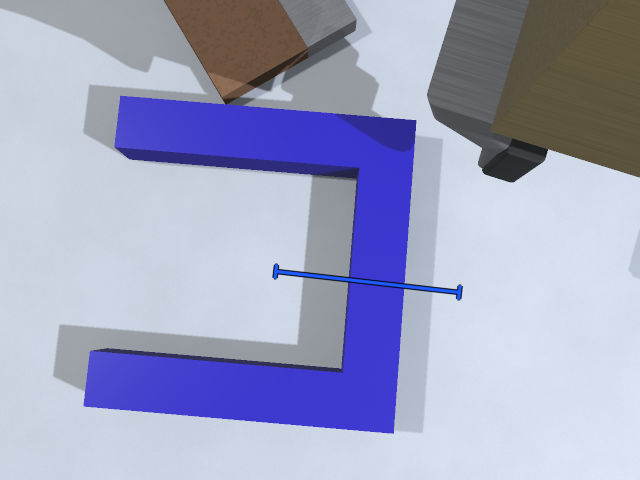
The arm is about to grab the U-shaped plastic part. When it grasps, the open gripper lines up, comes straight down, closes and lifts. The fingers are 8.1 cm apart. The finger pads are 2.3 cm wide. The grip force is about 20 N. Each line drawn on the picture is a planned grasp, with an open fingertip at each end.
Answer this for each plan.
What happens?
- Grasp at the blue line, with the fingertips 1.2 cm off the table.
It's held firmly, and lifts cleanly.
